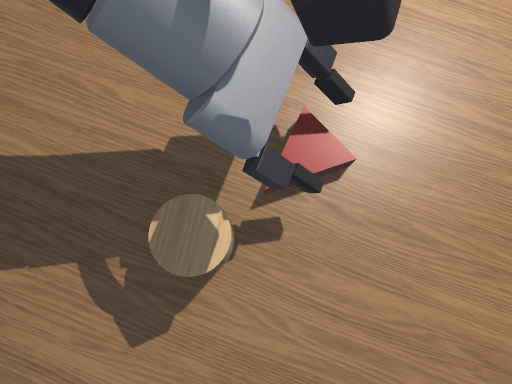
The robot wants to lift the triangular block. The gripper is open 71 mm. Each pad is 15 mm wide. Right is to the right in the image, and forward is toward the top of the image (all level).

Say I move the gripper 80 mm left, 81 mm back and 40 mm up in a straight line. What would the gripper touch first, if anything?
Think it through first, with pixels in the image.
Path of the gripper's tip: [330, 141] to [226, 237]
Height above the table: 46 mm to 86 mm
Nothing is in the way.
Answer: Nothing
